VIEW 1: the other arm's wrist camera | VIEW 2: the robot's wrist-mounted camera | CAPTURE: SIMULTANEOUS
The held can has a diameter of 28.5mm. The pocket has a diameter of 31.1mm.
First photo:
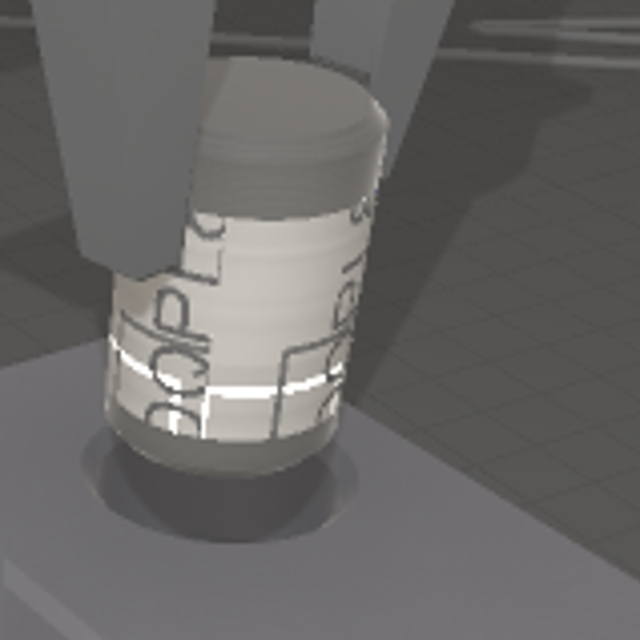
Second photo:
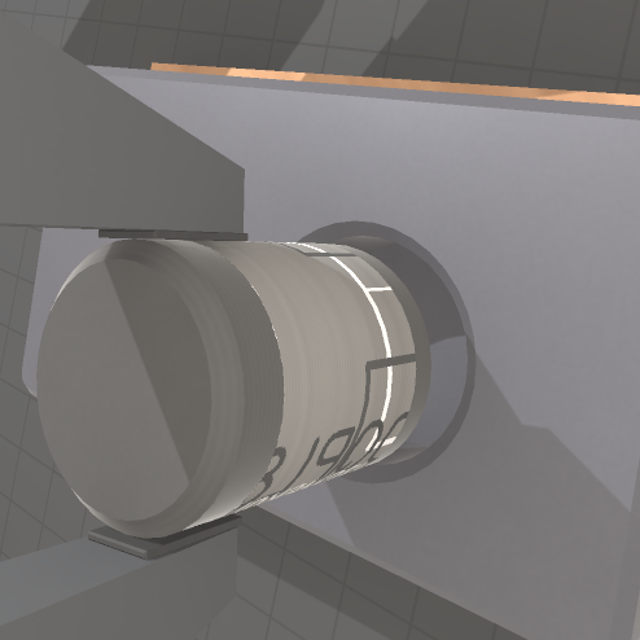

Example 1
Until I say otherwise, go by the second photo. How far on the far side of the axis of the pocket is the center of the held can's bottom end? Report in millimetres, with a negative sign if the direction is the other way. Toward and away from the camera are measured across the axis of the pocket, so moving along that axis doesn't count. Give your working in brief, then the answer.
The second photo: leading end at [338, 353], pocket at [353, 349]
The first photo: leading end at [218, 427], pocket at [219, 469]
Let g be the gap along the axis, d the offset away from the second photo's camera, and s the offset downward in the second photo
s ≈ 0.2 mm
In the second photo it looks 2.0 mm out along the axis: 0.53 g + 0.85 d = 2.0
In the first photo it looks 5.0 mm out along the axis: 0.87 g - 0.21 d + 0.44 s = 5.0
Solving: g = 5.4 mm, d = -1.0 mm
Answer: -1.0
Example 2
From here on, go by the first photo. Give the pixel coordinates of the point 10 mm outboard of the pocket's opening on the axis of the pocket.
[228, 395]
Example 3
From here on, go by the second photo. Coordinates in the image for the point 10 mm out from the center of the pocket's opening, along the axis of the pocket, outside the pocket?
[312, 355]
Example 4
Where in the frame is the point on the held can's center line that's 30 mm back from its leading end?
[182, 376]
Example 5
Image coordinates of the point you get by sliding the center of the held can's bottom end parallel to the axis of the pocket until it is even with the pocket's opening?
[360, 350]
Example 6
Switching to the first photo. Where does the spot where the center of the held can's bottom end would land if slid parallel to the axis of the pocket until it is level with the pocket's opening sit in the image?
[213, 466]
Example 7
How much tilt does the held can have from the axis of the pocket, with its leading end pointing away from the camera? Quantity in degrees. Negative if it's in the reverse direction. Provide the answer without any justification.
0
